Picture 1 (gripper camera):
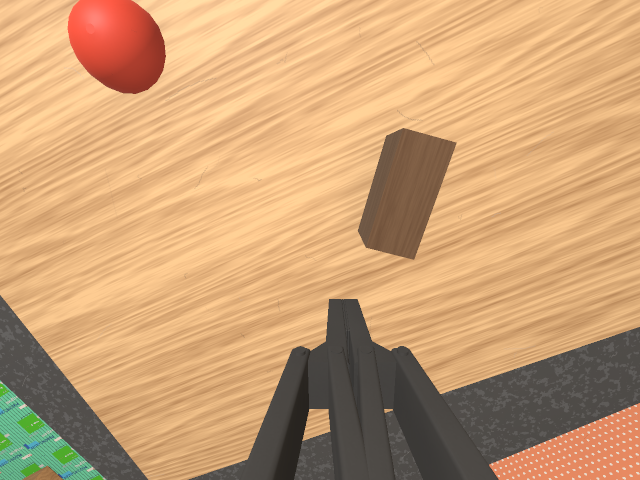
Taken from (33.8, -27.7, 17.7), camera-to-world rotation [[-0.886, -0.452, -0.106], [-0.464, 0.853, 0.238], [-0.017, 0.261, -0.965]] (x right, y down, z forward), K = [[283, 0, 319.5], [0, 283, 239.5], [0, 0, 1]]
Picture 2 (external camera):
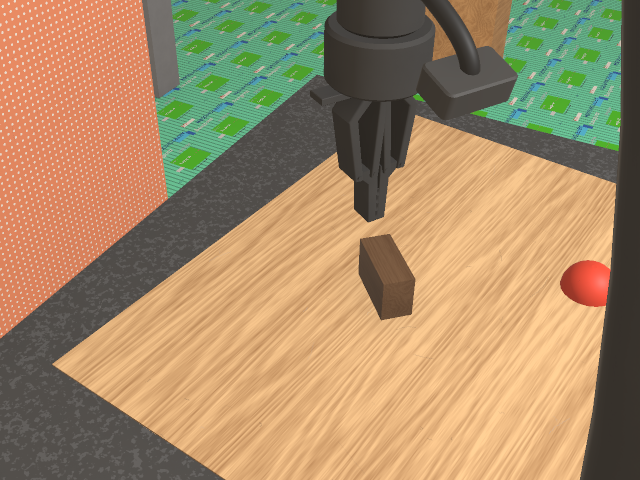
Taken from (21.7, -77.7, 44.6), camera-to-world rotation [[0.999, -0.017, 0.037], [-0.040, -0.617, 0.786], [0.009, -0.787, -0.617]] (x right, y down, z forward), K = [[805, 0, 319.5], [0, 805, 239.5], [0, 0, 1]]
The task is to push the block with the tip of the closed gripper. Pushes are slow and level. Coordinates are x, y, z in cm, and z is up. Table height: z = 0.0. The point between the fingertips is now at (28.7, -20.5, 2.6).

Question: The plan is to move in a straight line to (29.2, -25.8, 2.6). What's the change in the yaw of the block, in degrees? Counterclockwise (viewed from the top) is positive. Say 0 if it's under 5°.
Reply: 0

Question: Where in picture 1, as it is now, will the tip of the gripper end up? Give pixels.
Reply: (382, 235)

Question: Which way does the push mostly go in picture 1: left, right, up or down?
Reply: up
